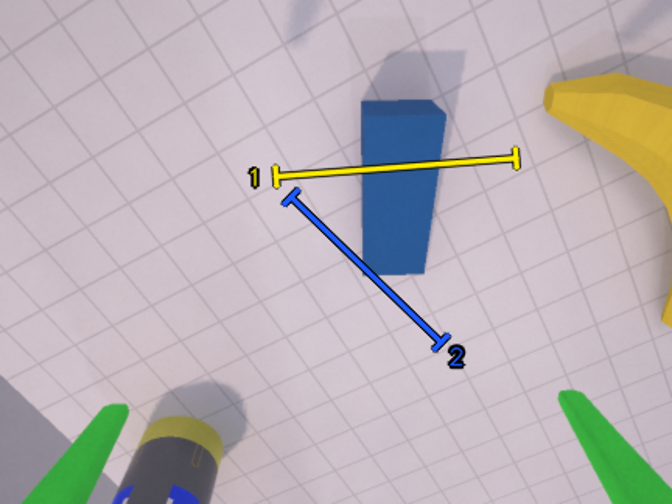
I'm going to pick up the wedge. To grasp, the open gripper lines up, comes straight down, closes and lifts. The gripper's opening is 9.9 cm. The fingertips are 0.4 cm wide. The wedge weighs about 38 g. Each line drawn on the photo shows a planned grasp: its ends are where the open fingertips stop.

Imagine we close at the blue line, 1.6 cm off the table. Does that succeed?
No.
